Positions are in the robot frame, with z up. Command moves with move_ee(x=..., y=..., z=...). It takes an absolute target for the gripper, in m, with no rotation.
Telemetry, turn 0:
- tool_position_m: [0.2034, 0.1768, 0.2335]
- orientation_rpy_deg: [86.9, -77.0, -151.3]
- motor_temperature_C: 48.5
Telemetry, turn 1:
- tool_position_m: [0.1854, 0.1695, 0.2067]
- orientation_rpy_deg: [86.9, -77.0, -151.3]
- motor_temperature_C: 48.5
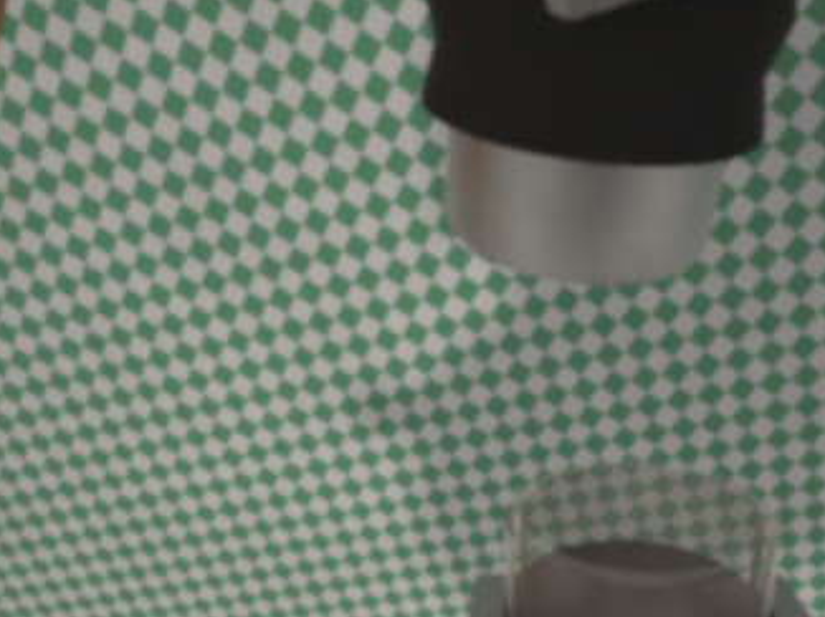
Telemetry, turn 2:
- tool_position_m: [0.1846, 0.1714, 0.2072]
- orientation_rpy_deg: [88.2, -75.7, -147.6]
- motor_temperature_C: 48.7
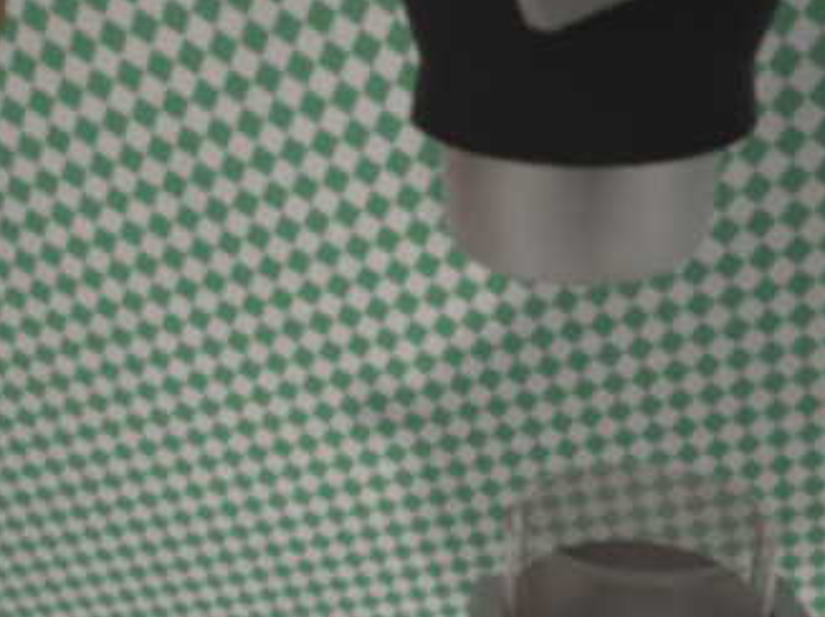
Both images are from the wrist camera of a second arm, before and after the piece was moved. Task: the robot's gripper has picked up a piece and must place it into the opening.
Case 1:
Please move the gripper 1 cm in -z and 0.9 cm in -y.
move_ee(x=0.1846, y=0.1624, z=0.1972)
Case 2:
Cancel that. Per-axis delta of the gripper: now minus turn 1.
[-0.0008, 0.0019, 0.0005]
